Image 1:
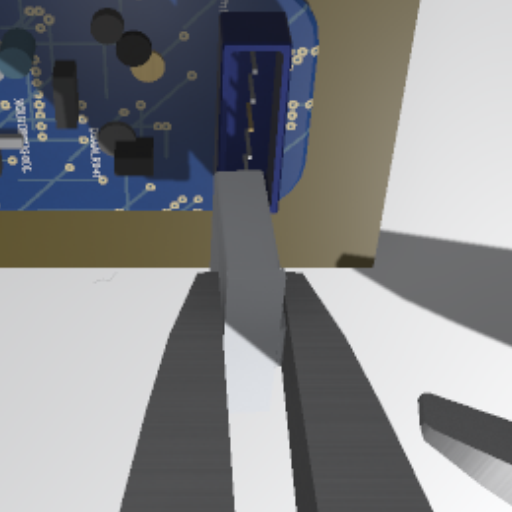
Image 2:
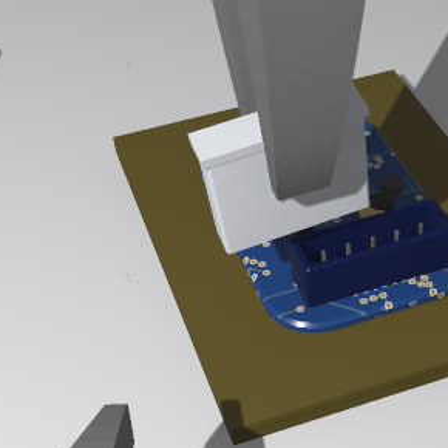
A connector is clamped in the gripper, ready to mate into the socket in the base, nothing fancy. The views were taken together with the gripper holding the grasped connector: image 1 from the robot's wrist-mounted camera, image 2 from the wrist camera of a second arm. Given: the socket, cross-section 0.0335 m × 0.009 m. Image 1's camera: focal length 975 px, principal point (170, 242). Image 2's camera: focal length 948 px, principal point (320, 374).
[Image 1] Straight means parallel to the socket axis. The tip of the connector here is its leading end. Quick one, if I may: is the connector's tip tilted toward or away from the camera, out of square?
Toward

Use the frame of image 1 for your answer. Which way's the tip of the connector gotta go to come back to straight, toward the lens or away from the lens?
Away

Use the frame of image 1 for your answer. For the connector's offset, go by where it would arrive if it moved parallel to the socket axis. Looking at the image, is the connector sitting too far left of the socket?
Yes

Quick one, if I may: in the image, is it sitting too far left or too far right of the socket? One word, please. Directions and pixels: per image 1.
left

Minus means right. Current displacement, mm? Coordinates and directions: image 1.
5.0 mm

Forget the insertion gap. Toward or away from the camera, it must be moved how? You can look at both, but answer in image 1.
Toward the camera

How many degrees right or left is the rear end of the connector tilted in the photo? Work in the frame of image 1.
2° right.
